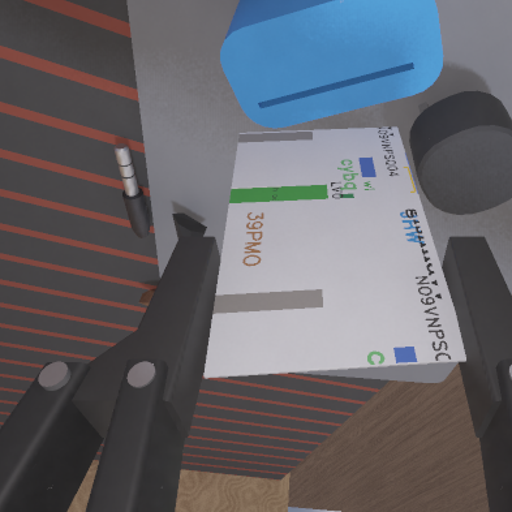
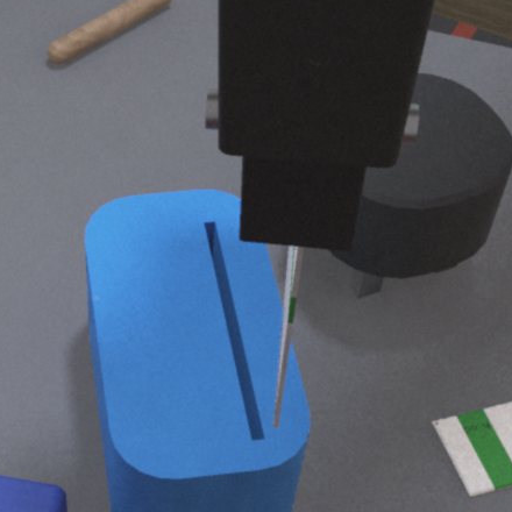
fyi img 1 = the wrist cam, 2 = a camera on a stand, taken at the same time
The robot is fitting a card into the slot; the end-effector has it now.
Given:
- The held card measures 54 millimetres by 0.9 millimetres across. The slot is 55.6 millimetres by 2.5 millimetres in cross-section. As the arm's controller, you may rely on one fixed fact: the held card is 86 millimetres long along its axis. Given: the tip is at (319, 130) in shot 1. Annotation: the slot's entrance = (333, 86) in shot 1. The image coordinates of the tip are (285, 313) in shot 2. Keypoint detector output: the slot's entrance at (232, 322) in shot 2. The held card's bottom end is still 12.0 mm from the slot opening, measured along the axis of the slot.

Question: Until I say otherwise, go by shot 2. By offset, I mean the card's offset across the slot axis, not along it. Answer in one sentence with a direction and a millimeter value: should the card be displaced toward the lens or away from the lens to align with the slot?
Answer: It should be displaced 5 mm away from the lens.
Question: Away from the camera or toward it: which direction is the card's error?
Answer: Toward the camera.
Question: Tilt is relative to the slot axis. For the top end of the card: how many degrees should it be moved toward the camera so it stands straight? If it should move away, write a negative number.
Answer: +3°
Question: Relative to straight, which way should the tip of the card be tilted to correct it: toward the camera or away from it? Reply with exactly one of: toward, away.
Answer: away
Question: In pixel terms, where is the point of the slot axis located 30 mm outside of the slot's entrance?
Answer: (242, 226)
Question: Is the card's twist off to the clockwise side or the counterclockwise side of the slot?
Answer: clockwise
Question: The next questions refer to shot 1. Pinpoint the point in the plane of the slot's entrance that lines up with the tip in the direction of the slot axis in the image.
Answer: (319, 111)
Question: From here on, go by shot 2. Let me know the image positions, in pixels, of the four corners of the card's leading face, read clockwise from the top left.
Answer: (290, 221), (295, 221), (278, 422), (273, 421)
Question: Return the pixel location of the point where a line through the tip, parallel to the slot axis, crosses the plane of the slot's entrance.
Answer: (279, 349)
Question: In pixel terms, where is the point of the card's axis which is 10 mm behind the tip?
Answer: (289, 279)
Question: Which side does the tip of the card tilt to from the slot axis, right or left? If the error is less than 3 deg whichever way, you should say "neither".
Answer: neither
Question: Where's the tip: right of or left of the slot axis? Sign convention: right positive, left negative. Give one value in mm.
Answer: 10
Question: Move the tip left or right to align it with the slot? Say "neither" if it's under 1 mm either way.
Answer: left
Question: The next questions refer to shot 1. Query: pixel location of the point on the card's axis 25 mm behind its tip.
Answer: (322, 177)
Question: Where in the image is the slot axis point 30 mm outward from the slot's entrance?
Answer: (335, 137)
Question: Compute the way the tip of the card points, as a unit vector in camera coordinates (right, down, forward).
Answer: [-0.07, -0.67, 0.74]
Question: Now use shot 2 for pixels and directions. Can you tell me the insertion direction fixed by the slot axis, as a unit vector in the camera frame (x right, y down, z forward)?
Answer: [0.00, 0.65, 0.76]
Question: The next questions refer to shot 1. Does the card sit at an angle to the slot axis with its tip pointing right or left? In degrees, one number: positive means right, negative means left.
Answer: -3
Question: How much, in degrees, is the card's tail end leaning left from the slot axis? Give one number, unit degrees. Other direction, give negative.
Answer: -3
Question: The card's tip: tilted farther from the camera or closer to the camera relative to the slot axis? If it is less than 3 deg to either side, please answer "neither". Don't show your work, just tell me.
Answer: neither
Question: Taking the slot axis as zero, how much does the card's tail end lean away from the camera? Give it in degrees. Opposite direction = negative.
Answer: -1
